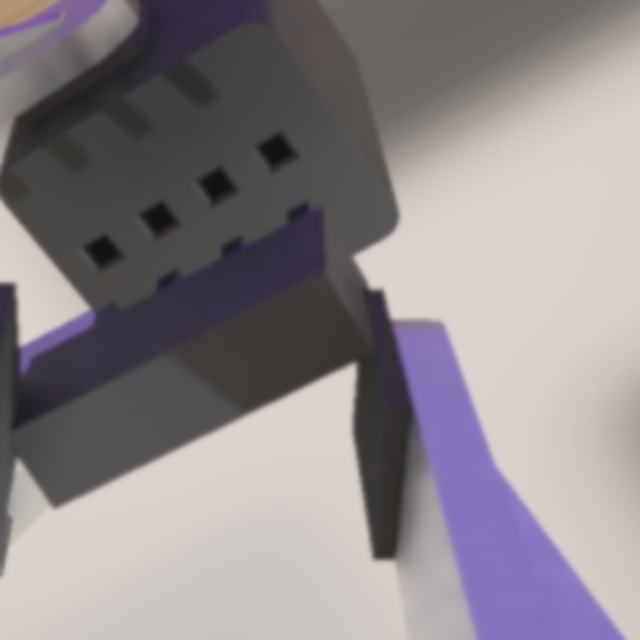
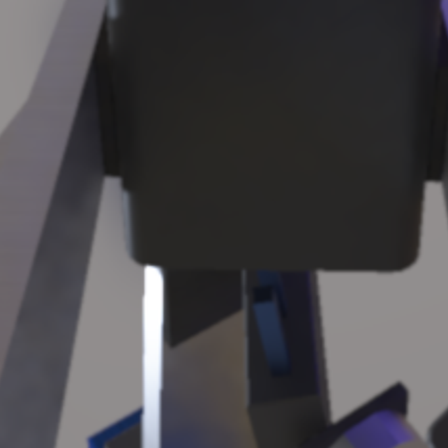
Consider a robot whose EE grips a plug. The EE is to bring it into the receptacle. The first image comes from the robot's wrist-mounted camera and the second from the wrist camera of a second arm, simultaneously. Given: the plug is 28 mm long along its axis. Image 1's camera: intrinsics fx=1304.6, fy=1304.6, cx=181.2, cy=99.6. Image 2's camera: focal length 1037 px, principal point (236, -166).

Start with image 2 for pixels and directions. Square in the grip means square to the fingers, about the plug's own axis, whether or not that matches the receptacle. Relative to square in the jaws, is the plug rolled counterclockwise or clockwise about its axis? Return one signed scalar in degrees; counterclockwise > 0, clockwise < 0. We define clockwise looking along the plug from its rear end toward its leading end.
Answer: 32

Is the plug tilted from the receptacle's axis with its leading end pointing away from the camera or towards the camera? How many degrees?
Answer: towards, 2°

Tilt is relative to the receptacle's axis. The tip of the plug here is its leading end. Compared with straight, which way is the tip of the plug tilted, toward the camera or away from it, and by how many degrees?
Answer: Toward the camera, 2°

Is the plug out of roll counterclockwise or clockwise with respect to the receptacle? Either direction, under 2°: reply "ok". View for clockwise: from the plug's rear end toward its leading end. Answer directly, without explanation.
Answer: clockwise

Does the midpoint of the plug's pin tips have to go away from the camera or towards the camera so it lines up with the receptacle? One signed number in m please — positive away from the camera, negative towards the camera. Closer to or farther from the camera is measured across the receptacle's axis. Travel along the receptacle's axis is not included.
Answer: -0.0011

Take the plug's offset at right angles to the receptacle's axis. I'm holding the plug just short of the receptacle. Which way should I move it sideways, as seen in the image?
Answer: Right.

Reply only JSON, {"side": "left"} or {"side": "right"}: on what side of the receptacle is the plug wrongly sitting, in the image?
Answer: {"side": "left"}

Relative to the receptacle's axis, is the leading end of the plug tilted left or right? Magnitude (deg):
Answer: left, 10°

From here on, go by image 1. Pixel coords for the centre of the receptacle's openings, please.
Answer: (186, 204)

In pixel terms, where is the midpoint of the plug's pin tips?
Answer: (205, 265)

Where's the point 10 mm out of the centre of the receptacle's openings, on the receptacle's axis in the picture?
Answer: (185, 250)

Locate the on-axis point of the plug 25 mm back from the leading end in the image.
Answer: (187, 377)

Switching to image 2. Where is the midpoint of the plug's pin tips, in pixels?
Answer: (259, 214)

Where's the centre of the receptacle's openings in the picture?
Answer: (278, 154)

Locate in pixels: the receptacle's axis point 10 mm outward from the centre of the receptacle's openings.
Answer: (277, 215)

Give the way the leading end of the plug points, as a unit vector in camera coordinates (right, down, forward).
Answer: [-0.18, -0.88, -0.45]

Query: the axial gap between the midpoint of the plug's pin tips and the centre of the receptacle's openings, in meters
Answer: 0.0110 m

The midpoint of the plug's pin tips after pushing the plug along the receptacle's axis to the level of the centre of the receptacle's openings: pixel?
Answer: (259, 147)

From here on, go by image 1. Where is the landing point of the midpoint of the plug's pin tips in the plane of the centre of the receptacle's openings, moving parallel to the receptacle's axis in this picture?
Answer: (205, 214)
